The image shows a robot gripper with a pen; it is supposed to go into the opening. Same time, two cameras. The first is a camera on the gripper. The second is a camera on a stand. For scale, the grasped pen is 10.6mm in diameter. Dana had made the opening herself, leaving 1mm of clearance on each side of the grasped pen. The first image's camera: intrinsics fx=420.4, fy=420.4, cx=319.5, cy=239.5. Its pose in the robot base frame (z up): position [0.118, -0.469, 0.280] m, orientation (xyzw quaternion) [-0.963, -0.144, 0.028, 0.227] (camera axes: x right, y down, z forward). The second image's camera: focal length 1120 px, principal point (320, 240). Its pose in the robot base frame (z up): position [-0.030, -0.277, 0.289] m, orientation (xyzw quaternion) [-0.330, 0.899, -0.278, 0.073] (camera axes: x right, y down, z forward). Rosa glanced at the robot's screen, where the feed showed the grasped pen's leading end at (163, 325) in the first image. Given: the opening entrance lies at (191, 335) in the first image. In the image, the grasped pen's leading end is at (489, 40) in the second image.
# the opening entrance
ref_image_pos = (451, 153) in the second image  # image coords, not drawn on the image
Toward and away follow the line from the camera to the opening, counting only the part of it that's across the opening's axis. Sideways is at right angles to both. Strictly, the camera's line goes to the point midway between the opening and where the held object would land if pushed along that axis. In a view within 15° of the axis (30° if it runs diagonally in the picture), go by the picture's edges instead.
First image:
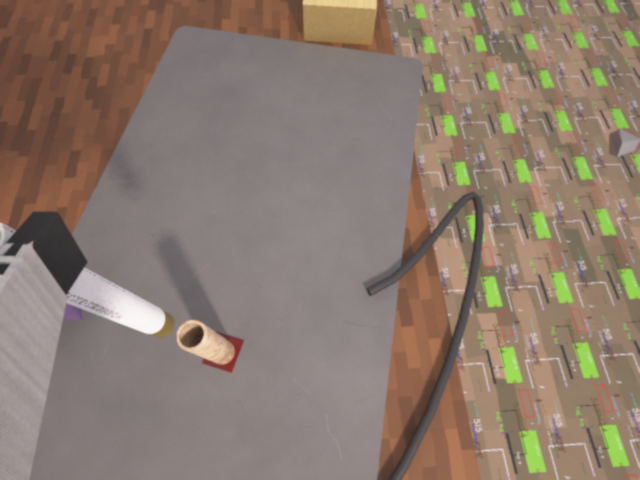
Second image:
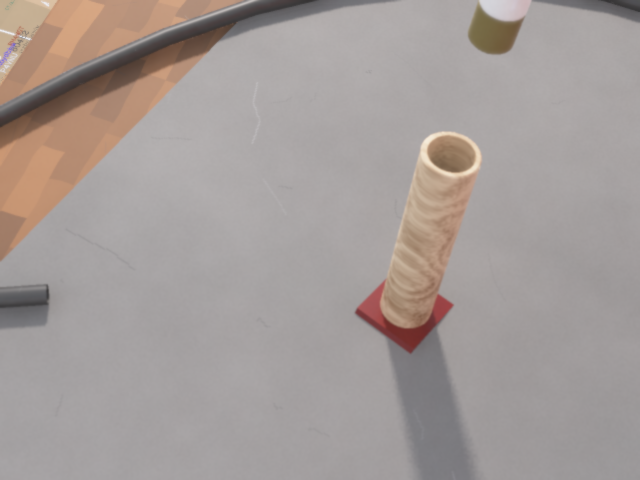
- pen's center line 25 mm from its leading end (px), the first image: (135, 312)
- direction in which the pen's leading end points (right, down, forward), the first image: [0.06, 0.37, 0.93]
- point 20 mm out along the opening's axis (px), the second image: (468, 97)
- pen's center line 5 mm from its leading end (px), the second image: (495, 24)
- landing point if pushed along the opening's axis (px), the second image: (456, 149)
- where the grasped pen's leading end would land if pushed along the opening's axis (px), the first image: (189, 338)
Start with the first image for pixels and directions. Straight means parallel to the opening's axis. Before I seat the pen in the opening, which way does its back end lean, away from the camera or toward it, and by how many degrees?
Away from the camera, by 3 degrees.
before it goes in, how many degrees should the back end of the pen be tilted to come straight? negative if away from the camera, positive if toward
+3°
